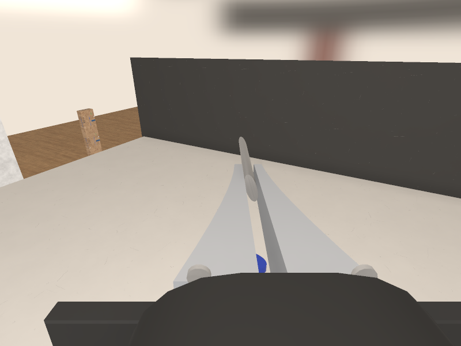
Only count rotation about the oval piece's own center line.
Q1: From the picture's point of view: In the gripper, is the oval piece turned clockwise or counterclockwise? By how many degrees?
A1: Counterclockwise, 16.5°
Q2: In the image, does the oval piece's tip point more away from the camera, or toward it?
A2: Away
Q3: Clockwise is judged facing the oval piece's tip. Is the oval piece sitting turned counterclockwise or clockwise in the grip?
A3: Clockwise
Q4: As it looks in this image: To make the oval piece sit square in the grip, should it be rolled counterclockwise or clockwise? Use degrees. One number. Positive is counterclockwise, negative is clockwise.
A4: -16.5
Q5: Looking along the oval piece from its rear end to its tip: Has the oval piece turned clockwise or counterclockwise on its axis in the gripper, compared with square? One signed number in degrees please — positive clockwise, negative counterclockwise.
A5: -16.5
